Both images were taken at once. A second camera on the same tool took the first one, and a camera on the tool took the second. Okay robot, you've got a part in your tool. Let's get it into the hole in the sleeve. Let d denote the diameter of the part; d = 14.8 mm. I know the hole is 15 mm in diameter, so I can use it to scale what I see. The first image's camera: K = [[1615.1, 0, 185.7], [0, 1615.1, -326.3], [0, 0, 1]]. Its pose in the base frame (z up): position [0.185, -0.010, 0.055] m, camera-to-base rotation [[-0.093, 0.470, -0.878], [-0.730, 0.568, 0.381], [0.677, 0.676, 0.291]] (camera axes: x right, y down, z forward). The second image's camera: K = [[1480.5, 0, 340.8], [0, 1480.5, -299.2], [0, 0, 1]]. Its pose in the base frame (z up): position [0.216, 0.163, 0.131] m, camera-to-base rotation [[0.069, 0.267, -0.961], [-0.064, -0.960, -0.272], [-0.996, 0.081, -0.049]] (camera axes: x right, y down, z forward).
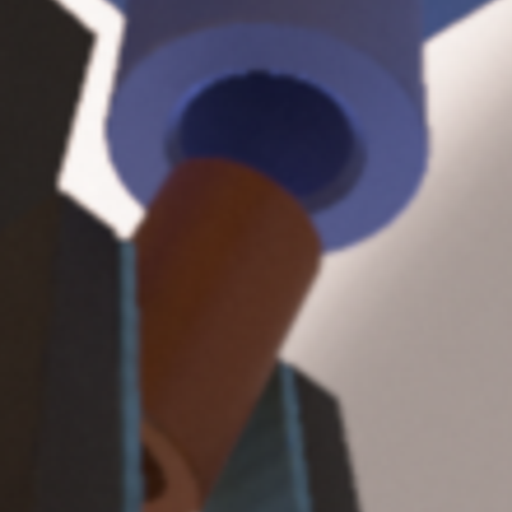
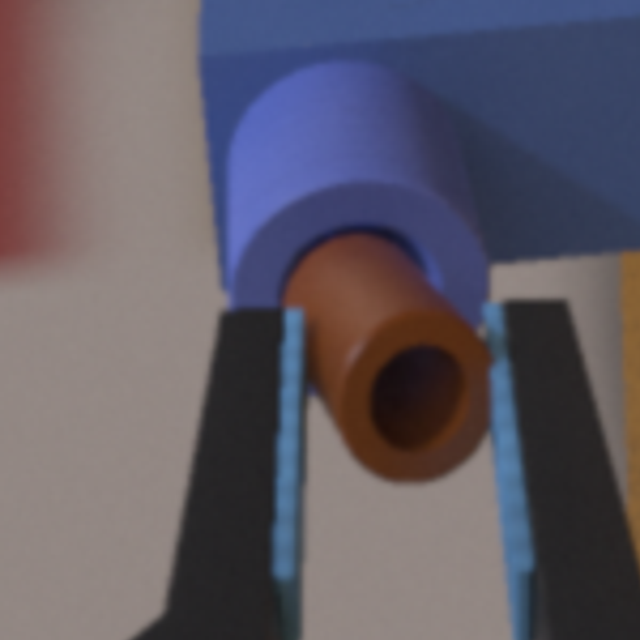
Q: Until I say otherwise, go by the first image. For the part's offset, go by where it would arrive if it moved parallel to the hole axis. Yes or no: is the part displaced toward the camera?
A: No
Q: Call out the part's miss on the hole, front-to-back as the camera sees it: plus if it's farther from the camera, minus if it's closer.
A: +2.8 mm
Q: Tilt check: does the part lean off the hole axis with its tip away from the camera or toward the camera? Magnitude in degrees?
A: Toward, 5°
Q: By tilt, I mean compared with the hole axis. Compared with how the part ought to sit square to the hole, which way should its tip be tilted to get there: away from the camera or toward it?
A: Away from the camera
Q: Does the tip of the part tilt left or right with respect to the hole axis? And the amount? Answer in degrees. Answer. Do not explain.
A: Right, 21°
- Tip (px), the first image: [241, 226]
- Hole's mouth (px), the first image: [264, 147]
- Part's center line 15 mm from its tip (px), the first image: [158, 372]
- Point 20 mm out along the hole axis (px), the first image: [251, 344]
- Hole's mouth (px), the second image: [360, 294]
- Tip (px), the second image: [354, 309]
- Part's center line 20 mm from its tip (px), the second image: [411, 387]
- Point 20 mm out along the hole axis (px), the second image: [378, 435]
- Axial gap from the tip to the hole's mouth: 6.2 mm
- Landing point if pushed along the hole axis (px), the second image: [349, 270]
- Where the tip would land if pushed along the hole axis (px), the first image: [245, 170]
